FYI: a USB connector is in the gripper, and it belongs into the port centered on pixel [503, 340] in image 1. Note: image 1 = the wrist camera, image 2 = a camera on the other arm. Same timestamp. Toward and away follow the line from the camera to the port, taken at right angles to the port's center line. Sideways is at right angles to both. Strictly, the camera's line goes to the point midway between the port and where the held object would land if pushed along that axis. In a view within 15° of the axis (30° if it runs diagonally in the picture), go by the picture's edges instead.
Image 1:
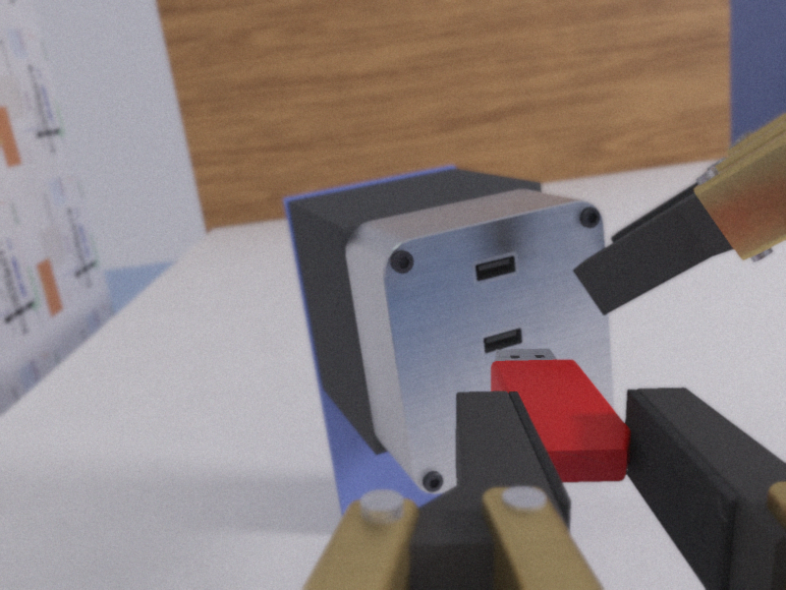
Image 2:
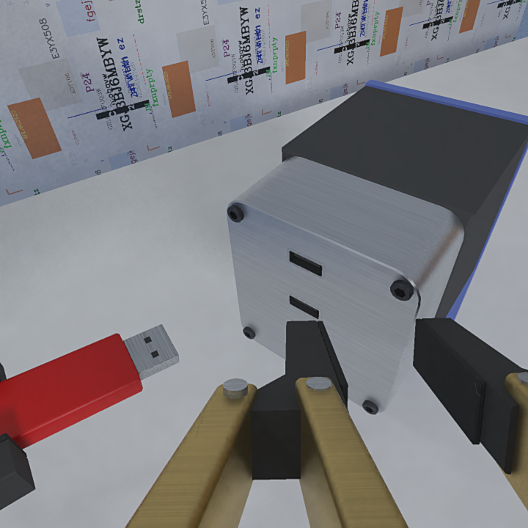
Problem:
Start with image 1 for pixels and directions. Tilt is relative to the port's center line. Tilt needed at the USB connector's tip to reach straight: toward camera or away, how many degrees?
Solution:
Toward, 18°
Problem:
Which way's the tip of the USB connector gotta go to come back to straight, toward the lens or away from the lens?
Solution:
Toward
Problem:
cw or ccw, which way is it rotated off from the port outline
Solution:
cw
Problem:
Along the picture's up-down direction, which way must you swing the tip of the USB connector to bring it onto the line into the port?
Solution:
Downward
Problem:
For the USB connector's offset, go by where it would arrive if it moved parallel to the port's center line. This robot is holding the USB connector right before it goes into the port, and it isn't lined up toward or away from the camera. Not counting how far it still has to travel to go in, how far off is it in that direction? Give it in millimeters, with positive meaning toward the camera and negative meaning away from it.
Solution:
+23 mm
